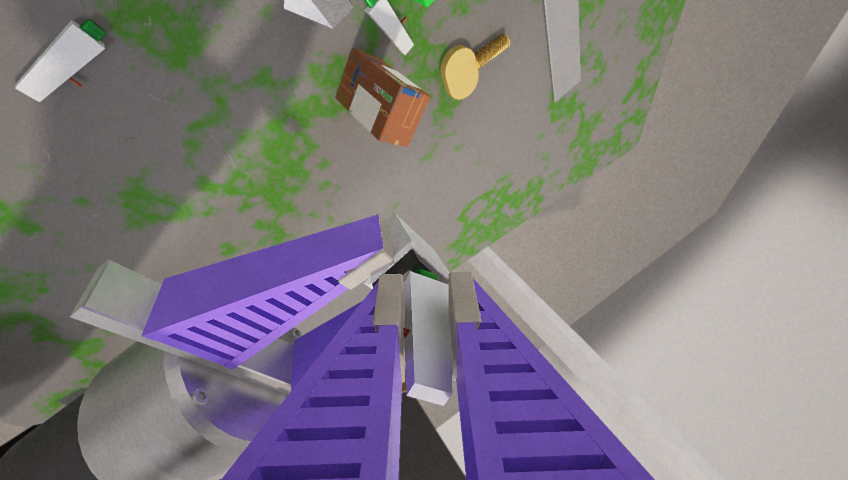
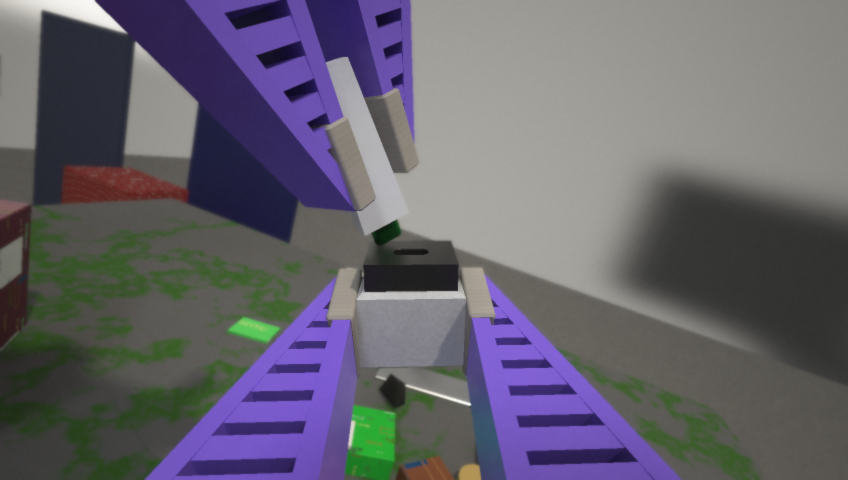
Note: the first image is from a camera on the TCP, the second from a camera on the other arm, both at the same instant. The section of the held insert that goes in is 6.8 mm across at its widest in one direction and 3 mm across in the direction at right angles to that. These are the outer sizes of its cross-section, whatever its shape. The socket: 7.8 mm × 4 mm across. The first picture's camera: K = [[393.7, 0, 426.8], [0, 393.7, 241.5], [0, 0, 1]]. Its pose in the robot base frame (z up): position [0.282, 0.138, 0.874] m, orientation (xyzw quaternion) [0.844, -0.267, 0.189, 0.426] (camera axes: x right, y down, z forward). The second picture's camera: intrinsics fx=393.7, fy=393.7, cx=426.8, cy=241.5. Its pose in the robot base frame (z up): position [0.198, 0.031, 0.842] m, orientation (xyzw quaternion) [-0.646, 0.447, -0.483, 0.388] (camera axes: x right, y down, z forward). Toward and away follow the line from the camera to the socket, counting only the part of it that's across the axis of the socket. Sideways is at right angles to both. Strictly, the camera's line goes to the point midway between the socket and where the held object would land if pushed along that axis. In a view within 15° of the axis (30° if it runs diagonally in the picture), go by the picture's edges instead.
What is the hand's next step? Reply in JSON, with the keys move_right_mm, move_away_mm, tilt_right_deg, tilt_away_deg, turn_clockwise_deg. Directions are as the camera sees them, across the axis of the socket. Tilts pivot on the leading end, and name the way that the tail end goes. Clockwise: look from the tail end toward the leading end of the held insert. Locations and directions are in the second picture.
{"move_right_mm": 5.0, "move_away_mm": -6.2, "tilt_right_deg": 16, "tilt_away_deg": 13, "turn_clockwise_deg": 28}
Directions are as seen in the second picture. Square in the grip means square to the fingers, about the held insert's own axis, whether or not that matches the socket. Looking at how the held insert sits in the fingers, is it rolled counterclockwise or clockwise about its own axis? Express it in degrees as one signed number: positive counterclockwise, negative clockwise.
-25
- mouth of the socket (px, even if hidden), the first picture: [418, 295]
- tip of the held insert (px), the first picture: [425, 275]
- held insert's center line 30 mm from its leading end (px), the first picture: [428, 360]
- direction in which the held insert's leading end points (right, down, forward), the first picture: [-0.02, -0.51, 0.86]
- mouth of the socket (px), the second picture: [411, 251]
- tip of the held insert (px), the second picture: [388, 238]
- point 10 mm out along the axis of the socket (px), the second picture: [410, 207]
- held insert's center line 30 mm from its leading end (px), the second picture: [341, 110]
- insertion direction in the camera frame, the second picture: [-0.01, 0.95, 0.32]
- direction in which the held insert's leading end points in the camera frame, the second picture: [0.25, 0.82, 0.52]
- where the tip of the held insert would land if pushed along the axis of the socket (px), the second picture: [388, 243]
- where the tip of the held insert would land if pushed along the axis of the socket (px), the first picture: [424, 272]
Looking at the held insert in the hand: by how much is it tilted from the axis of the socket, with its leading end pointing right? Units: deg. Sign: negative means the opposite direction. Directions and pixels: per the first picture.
17
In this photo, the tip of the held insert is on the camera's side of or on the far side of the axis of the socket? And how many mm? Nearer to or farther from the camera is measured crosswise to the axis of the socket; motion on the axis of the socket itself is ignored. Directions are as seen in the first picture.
camera's side, 7 mm
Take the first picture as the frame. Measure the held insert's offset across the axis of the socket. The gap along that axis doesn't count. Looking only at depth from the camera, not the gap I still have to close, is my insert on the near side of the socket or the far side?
It's on the near side.
